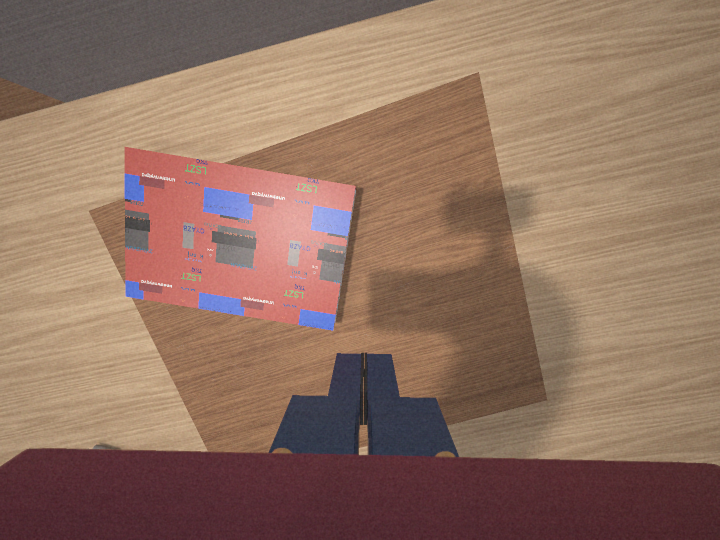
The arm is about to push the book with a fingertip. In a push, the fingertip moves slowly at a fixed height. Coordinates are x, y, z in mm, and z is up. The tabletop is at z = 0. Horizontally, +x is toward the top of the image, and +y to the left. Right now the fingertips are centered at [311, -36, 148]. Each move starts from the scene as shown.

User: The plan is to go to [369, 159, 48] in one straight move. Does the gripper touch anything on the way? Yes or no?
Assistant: No

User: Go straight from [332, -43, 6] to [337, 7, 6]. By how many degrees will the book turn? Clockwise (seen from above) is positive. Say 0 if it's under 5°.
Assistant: 0

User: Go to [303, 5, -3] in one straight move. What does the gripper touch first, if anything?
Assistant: The book
